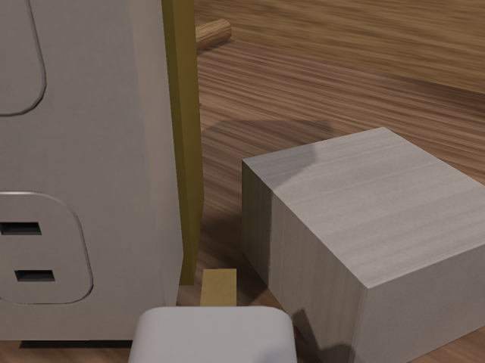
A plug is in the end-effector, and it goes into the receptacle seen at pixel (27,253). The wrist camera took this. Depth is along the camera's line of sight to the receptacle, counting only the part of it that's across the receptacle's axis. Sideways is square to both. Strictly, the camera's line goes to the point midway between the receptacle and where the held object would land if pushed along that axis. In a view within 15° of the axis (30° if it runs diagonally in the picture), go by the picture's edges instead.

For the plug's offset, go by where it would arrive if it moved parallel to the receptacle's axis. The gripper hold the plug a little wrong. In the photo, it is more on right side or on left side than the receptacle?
Right side

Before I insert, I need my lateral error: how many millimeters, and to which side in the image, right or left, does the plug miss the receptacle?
39.3 mm, right
